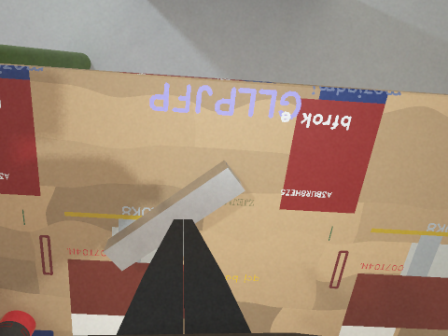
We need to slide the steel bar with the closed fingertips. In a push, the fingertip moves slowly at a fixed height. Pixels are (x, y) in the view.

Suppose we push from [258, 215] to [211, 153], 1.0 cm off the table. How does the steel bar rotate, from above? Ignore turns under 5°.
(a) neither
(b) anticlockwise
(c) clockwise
b
